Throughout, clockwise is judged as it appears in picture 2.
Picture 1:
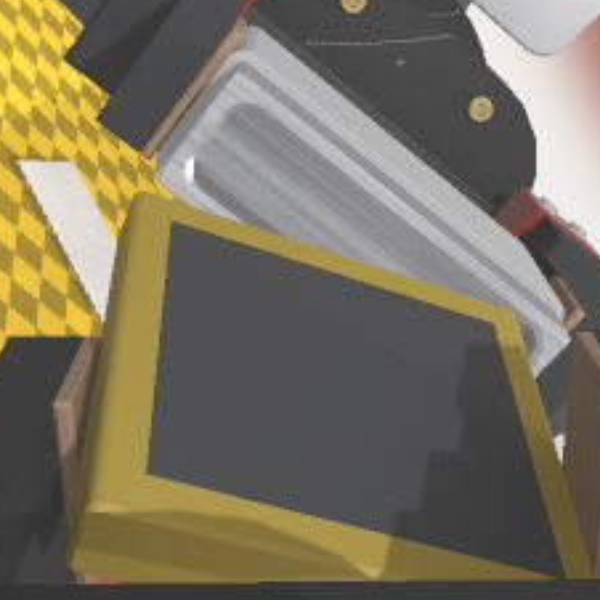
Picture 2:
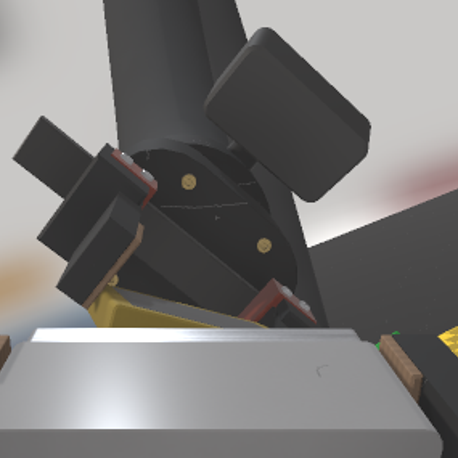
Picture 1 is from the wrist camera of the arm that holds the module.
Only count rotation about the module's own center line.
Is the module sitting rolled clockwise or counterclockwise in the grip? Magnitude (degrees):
Counterclockwise, 23°
